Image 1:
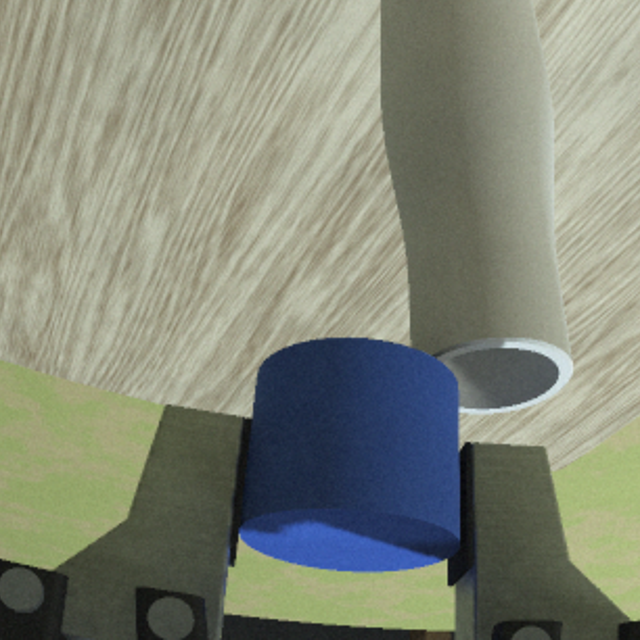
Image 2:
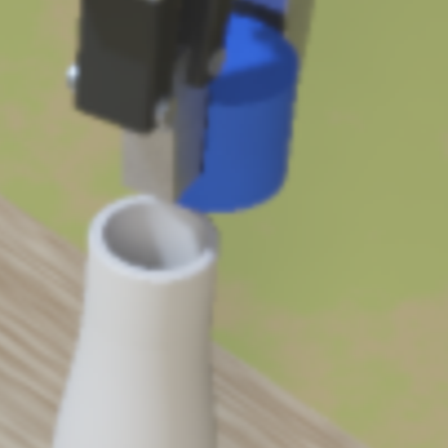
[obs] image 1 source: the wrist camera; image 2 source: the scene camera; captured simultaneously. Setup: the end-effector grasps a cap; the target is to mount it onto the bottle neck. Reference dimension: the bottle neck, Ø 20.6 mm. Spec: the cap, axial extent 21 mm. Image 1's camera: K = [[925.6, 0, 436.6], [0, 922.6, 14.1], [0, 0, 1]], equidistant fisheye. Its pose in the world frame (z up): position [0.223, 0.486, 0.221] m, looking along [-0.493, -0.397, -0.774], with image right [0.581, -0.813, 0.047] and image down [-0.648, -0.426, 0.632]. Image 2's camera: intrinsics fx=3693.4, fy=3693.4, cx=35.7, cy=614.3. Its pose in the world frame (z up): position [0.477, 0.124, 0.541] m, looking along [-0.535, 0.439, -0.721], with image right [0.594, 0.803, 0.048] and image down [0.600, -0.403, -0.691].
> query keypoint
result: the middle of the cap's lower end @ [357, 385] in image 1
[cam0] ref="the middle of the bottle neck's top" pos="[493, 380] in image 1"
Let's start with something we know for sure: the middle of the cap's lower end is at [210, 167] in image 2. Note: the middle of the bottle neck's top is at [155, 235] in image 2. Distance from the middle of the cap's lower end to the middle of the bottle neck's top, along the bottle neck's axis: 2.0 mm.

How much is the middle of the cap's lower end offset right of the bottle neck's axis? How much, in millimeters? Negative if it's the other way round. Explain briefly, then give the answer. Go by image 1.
Leading end at [357, 385], bottle neck at [493, 380]
Gap along the axis ≈ 2.0 mm
Pushed straight on, it lands at [357, 370]
Its miss has a component of 135.3 px left
Scale that way ≈ 8.04 px/mm
Offset = 135.3 / 8.04 = 16.8 mm
Answer: -16.8
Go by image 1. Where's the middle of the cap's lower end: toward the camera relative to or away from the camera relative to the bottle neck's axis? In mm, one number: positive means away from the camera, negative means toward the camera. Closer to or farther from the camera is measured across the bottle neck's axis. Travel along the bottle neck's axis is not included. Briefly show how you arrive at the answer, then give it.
Image 1: leading end at [357, 385], bottle neck at [493, 380]
Image 2: leading end at [210, 167], bottle neck at [155, 235]
Let g be the gap along the axis, d the offset away from image 1's camera, and s the offset to the right in image 1
s ≈ -16.8 mm
In image 1 it looks -0.8 mm out along the axis: 0.88 g + 0.46 d + 0.04 s = -0.8
In image 2 it looks 7.7 mm across the axis (right is positive): -0.98 d - 0.22 s = 7.7
Solving: g = 2.0 mm, d = -4.1 mm
Answer: -4.1
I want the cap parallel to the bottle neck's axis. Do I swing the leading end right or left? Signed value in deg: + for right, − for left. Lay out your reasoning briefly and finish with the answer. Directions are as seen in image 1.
Leading end at [357, 385]
20 mm back along its center line: [349, 537]
If it were straight, that would be at [357, 537]
The difference has a component of 8.5 px left
At about 9.02 px/mm, that's 8.5 / 9.02 = 0.9 mm
Its rear end leans asin(0.9 / 20) = 3° that way, so its leading end points right
Answer: -3
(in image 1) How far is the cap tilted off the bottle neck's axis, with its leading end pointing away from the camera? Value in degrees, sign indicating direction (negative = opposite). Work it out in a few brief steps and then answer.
Leading end at [357, 385]
20 mm back along its center line: [349, 537]
If it were straight, that would be at [357, 537]
The difference has a component of 0.7 px away from the camera
At about 2.81 px/mm, that's 0.7 / 2.81 = 0.2 mm
Its rear end leans asin(0.2 / 20) = 1° that way, so its leading end points toward the camera
Answer: -1
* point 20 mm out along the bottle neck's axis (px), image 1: [506, 525]
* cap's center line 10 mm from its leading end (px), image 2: [215, 115]
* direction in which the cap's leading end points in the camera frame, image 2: [-0.05, 0.73, 0.69]
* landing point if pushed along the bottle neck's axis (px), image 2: [209, 177]
